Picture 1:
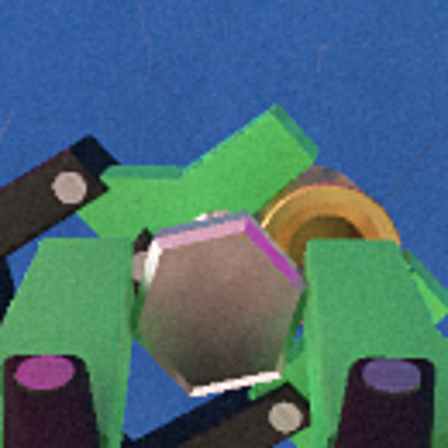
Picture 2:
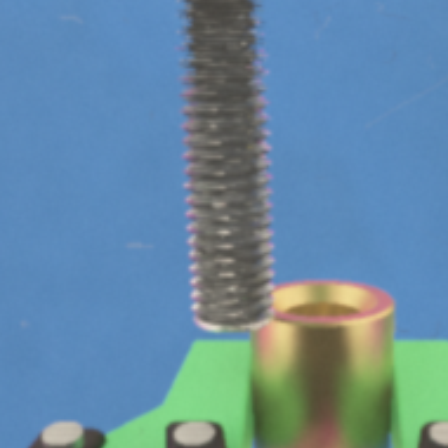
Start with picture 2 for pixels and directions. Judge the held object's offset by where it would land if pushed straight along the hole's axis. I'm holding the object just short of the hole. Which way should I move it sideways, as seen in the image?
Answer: Right.

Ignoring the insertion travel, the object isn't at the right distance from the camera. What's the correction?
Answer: Move it farther from the camera.
